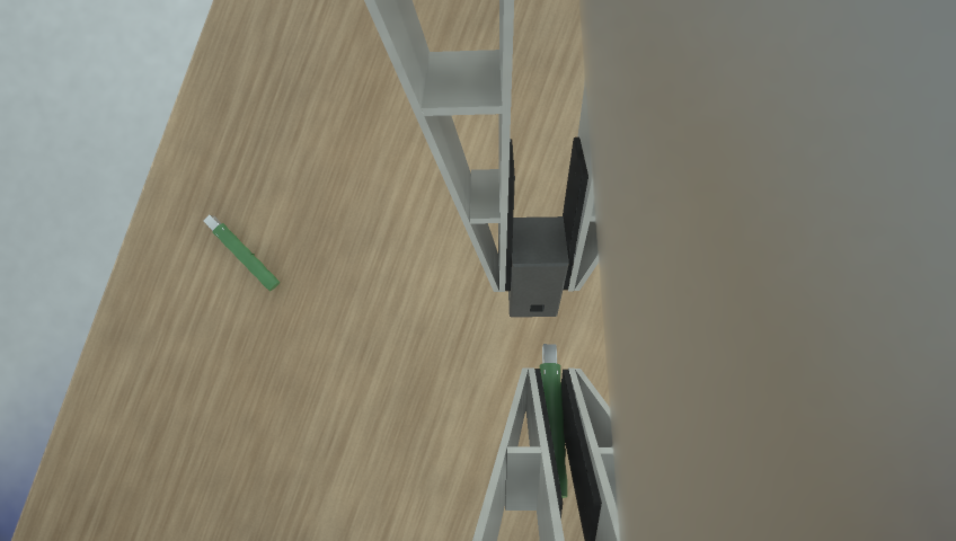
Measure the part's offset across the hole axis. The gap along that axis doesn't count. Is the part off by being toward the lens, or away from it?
Away from the lens, 2.2 mm.
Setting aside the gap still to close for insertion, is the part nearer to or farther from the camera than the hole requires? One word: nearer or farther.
farther
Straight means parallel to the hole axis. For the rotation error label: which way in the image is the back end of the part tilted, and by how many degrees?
Left, 2°
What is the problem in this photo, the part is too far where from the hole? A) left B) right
B
